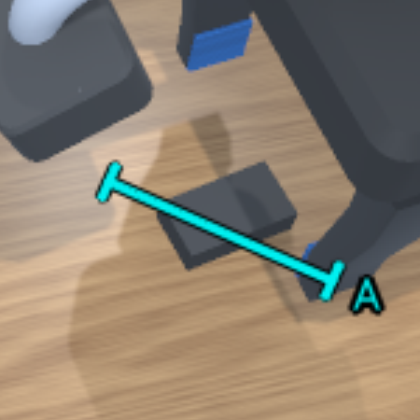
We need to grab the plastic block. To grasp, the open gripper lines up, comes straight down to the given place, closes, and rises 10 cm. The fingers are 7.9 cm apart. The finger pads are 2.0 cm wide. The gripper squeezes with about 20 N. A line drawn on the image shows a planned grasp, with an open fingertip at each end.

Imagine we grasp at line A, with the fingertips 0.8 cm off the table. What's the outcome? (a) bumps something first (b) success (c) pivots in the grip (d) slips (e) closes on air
b
